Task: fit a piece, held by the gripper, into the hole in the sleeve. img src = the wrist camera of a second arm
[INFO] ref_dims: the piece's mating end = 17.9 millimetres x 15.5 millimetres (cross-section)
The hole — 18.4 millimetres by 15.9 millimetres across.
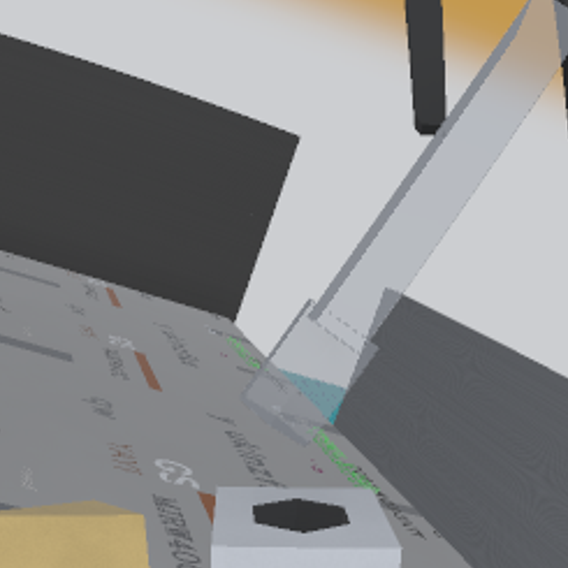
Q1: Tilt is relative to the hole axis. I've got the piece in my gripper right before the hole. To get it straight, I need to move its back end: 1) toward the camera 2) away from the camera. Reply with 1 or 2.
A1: 1
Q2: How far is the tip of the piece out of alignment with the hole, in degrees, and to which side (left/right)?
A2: 33.8 degrees, left
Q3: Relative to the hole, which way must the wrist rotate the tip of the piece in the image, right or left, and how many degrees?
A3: Right, 33.8 degrees
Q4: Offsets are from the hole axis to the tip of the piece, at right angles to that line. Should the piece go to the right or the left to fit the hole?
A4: It should go to the right.
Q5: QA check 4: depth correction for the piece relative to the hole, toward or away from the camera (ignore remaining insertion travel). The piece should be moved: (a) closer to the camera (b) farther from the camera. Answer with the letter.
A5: a
